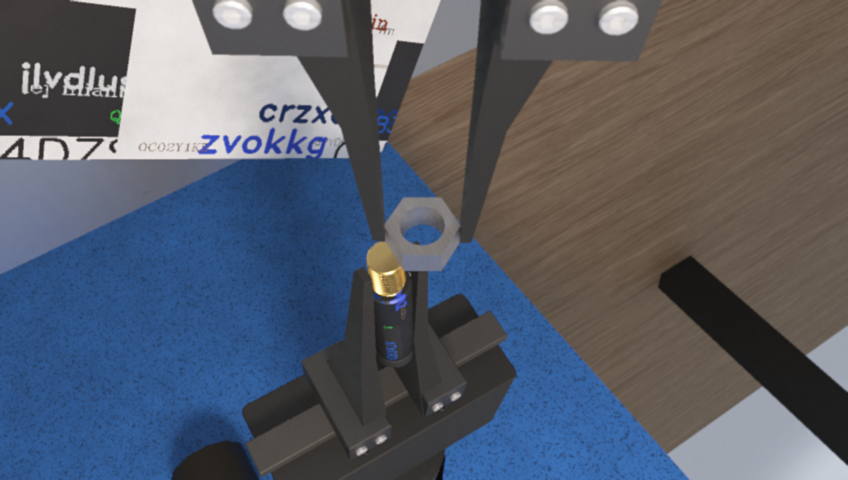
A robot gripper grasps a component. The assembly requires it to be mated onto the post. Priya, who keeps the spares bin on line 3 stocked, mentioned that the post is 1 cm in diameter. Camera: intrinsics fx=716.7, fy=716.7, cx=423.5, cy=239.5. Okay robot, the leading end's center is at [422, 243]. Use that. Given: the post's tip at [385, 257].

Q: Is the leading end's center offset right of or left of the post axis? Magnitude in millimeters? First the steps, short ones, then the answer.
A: Leading end at [422, 243], post at [385, 257]
Gap along the axis ≈ 7.5 mm
Pushed straight on, it lands at [422, 256]
Its miss has a component of 37.6 px right
Scale that way ≈ 3.86 px/mm
Offset = 37.6 / 3.86 = 9.7 mm
=> Right, 9.7 mm
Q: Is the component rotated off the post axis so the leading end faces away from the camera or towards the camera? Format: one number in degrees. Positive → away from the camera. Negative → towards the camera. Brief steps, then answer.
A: If it were straight, the component would be seen about 27° from end-on
It's seen about 30° from end-on
Its rear end leans 30 - 27 = 3° away from the camera, so its leading end points towards the camera
=> -3
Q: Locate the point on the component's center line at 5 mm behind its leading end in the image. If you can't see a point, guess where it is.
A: [422, 232]
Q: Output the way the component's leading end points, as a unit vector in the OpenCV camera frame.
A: [0.02, 0.50, 0.87]
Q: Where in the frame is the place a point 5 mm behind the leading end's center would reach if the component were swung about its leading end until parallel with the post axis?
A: [422, 233]
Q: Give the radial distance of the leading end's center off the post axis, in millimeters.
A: 9.8 mm
